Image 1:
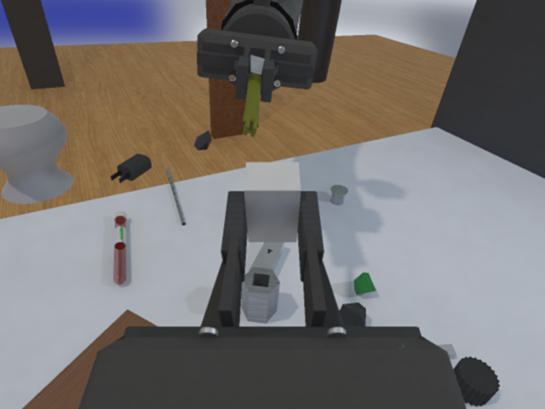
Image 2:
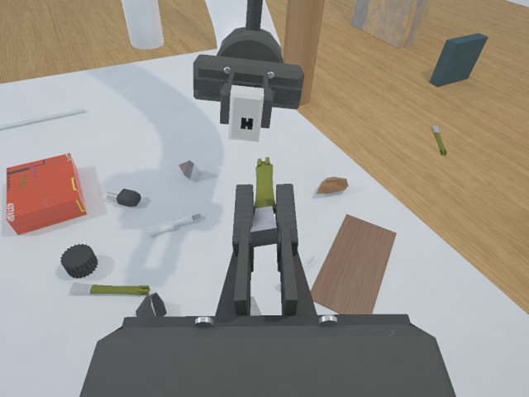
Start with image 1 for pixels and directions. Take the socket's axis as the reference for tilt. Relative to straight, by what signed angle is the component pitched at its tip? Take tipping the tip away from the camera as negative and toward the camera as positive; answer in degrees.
-6°

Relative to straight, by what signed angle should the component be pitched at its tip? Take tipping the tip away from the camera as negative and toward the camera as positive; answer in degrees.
+6°

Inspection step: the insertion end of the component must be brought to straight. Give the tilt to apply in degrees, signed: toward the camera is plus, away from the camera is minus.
6°

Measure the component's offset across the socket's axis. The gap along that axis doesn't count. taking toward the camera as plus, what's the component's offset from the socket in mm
-2.7 mm

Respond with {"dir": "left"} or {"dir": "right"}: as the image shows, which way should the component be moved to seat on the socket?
{"dir": "right"}

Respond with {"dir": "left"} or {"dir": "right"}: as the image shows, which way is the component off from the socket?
{"dir": "left"}

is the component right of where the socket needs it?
no
